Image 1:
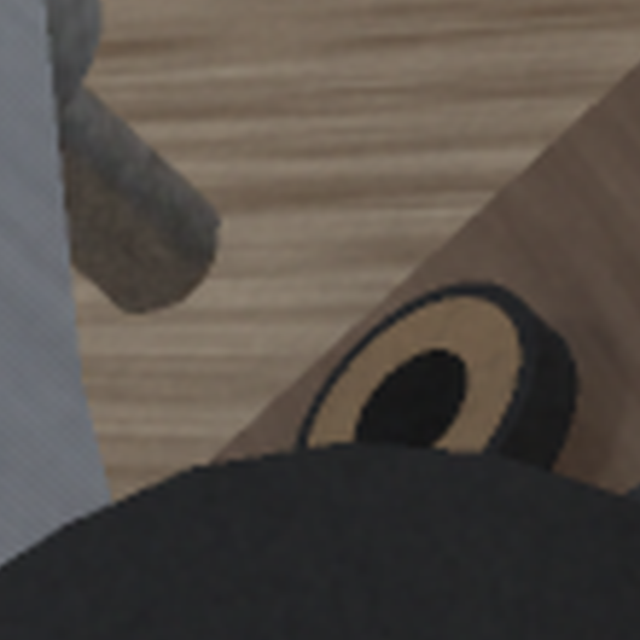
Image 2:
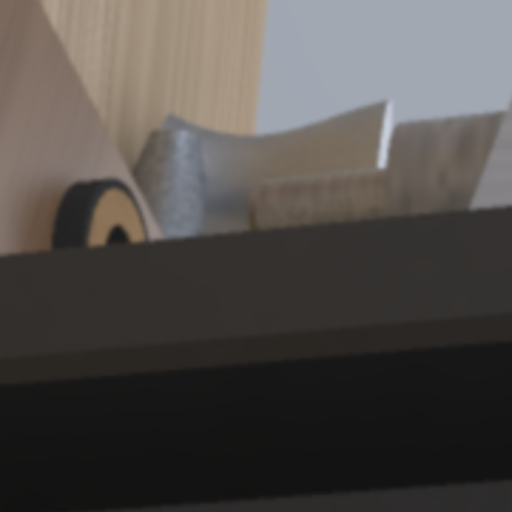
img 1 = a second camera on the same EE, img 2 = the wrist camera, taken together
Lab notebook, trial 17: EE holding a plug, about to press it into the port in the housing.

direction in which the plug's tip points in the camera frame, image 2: [-0.98, 0.12, 0.15]
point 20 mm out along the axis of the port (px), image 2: [387, 236]
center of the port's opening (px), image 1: [410, 411]
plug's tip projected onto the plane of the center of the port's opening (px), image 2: [110, 235]
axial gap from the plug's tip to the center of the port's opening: 11 mm
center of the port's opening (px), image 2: [119, 264]
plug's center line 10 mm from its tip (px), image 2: [394, 205]
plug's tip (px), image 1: [180, 269]

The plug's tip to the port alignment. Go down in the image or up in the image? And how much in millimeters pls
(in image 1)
2 mm up

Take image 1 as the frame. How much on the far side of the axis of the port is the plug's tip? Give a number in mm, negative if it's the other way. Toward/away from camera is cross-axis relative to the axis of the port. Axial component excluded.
1

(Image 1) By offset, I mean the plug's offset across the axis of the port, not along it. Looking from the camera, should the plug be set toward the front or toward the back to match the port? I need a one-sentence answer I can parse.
It should be set toward the front.
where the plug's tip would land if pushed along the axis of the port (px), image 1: [362, 438]
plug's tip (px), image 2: [257, 220]
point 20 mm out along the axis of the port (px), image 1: [73, 95]
